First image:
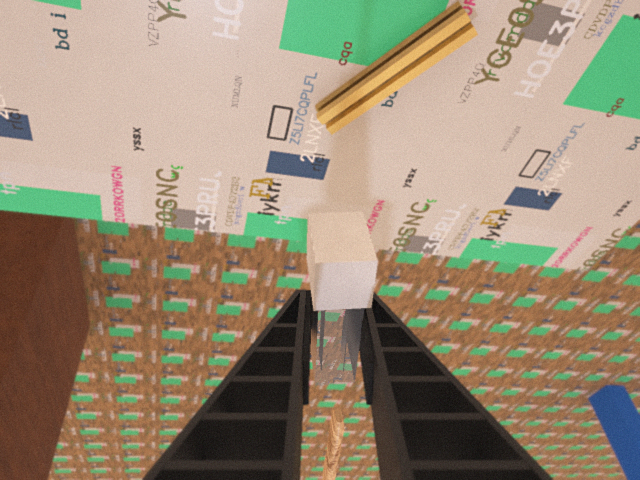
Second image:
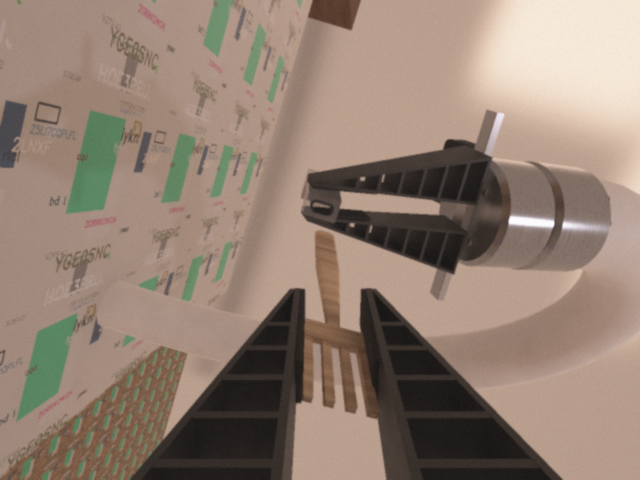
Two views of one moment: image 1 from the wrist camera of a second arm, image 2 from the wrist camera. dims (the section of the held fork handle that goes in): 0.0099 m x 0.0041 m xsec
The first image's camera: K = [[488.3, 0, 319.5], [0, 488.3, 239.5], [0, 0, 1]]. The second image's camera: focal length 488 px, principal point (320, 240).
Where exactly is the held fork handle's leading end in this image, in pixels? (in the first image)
(338, 415)

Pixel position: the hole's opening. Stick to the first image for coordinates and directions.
(331, 360)

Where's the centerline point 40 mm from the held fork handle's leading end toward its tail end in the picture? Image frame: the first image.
(329, 469)

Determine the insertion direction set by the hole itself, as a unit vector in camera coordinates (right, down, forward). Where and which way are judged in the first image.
[0.03, -0.79, -0.62]

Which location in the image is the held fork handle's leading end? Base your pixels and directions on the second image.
(324, 233)

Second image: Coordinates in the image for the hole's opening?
(321, 207)

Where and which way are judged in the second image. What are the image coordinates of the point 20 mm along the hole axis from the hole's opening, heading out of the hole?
(322, 219)

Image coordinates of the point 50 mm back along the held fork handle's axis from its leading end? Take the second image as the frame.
(327, 271)

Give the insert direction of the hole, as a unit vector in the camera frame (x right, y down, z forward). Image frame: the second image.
[-0.01, -0.34, 0.94]

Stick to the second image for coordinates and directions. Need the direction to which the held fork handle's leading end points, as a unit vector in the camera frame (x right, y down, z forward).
[-0.02, -0.31, 0.95]

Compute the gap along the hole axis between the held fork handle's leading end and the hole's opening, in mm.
29.6 mm

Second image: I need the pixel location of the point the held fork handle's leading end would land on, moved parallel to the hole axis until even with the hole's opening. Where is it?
(323, 215)

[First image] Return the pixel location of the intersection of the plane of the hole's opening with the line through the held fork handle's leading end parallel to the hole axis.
(343, 365)

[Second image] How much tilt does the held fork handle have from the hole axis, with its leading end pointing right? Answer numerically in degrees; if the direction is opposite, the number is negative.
-1

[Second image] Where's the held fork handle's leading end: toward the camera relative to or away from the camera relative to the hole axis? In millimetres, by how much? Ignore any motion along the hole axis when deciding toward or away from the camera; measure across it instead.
away, 4.5 mm

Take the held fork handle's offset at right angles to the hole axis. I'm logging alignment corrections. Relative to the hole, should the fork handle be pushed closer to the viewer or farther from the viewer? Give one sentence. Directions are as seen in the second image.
It should be pushed closer to the viewer.

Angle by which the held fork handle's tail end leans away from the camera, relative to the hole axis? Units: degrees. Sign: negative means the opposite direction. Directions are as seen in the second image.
-2

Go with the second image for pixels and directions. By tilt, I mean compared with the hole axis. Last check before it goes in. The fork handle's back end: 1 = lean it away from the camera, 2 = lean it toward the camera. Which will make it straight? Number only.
1

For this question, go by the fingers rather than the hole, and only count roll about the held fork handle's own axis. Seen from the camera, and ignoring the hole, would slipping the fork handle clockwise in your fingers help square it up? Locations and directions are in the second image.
No

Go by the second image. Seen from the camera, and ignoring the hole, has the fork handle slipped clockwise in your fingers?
Yes
